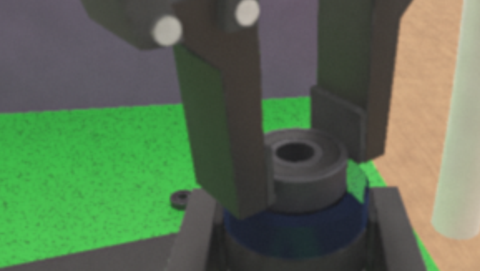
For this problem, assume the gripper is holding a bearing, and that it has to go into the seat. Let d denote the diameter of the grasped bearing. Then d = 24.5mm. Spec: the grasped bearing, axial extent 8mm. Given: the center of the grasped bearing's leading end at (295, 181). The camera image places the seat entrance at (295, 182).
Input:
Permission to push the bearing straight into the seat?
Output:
Yes. It's lined up and straight, so guide it straight in.
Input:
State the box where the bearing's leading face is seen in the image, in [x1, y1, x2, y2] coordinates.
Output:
[243, 155, 346, 211]
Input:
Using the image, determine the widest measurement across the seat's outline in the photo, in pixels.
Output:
105 px
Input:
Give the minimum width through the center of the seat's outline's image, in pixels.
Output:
58 px
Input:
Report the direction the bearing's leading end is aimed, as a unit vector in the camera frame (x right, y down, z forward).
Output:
[0.00, 0.86, 0.51]
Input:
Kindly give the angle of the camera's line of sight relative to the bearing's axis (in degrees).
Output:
57°
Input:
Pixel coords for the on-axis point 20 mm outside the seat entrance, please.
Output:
(294, 106)
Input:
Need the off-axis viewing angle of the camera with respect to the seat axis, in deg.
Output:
57°
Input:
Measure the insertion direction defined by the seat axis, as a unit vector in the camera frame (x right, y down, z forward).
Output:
[0.00, 0.86, 0.51]
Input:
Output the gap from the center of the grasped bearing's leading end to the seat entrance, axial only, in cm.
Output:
0.02 cm
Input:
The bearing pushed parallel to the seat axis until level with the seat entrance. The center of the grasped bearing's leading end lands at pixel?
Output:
(295, 182)
